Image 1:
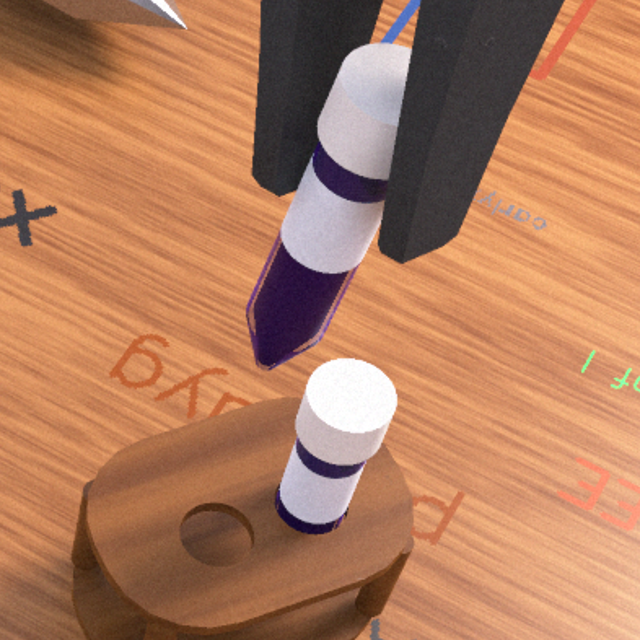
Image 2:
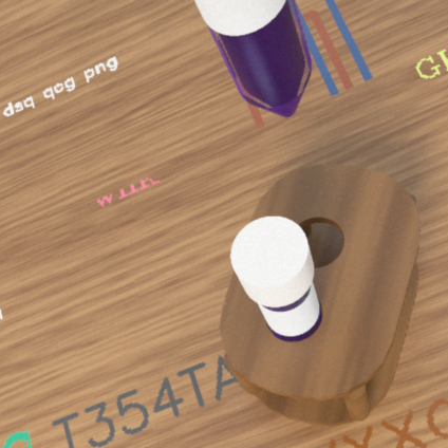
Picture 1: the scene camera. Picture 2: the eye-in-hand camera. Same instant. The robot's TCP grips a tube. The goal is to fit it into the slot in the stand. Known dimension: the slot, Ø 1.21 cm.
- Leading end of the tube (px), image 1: [264, 362]
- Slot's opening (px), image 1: [216, 534]
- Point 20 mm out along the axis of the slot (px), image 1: [237, 466]
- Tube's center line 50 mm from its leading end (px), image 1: [383, 110]
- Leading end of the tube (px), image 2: [287, 109]
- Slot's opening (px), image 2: [315, 242]
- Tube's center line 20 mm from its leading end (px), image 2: [256, 27]
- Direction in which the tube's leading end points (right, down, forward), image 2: [0.31, 0.18, 0.93]
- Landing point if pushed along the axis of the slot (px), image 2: [319, 242]
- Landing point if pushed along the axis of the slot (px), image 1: [213, 531]
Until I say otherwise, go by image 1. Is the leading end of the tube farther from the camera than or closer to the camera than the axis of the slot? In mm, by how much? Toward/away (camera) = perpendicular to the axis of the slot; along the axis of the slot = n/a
0 mm
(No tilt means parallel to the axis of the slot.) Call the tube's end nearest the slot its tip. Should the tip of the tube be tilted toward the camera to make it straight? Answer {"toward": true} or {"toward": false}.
{"toward": false}
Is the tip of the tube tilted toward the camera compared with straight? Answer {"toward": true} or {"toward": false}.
{"toward": true}
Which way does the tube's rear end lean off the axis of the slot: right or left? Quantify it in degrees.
Right, 5.5°
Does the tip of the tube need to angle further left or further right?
Further right
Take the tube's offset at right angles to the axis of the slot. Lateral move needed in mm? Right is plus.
1 mm
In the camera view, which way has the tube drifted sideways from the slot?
To the left
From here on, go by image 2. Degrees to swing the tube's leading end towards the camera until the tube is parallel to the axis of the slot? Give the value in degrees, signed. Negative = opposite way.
4.6
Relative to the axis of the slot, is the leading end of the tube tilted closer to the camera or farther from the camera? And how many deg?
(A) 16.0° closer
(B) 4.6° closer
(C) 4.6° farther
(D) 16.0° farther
C
